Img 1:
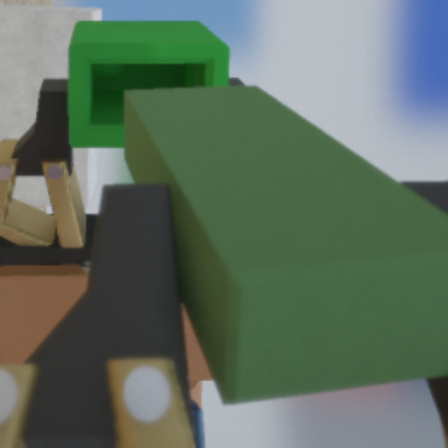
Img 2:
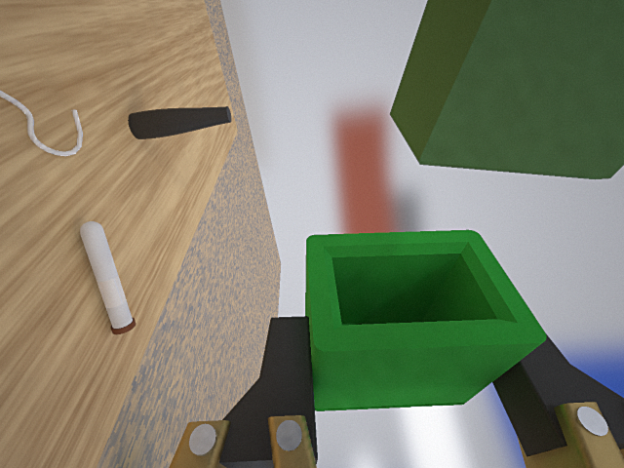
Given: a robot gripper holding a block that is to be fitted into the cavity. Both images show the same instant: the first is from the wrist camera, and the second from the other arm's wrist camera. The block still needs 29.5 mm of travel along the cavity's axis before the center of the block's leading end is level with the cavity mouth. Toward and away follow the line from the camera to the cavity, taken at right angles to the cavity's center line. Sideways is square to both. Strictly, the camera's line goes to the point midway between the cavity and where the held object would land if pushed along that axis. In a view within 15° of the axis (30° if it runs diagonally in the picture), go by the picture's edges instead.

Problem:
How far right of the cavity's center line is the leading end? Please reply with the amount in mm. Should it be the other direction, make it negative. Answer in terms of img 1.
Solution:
7.3
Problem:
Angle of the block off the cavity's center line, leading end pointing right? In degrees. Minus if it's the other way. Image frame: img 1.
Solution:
-7
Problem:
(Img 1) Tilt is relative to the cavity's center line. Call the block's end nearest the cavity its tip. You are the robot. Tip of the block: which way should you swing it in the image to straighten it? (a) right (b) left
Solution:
a
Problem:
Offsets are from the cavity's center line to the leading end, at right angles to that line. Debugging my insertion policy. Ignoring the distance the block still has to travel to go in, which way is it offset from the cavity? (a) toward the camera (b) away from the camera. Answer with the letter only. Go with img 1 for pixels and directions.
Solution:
a
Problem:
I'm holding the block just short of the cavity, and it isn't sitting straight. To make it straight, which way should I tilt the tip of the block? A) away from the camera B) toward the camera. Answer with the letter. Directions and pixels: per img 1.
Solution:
A
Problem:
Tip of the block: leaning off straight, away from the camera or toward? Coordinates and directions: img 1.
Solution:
Toward
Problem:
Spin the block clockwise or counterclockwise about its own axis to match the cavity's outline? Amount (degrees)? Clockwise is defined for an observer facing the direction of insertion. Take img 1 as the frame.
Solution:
0°
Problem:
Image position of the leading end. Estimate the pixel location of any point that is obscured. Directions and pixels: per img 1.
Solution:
(189, 119)
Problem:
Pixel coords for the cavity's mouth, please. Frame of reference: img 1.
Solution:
(148, 96)
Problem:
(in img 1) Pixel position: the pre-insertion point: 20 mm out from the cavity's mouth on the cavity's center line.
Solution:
(156, 122)
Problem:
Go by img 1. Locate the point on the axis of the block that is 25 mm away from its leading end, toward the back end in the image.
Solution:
(230, 169)
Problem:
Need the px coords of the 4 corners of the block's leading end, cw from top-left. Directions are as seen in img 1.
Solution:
(127, 93), (250, 87), (247, 144), (127, 152)
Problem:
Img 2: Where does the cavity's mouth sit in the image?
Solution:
(409, 280)
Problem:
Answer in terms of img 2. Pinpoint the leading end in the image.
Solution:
(487, 148)
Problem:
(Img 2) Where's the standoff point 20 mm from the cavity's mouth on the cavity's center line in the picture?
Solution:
(439, 211)
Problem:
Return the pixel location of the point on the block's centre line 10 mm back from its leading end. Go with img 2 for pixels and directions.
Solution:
(528, 82)
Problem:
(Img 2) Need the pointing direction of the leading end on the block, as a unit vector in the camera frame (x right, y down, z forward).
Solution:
[-0.12, 0.71, 0.70]
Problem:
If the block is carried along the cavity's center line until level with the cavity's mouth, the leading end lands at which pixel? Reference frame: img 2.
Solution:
(431, 265)
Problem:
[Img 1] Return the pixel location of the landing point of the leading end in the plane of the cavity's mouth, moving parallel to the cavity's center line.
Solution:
(171, 82)
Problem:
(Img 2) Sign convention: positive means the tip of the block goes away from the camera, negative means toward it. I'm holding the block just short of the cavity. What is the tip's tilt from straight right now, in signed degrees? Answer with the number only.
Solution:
-4
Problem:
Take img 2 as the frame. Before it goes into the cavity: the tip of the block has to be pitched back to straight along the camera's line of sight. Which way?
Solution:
Away from the lens
